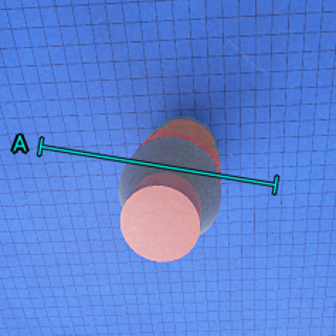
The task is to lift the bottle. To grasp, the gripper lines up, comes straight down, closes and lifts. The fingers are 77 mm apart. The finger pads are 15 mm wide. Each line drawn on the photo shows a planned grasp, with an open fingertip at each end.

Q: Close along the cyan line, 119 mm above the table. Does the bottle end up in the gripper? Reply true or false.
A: false
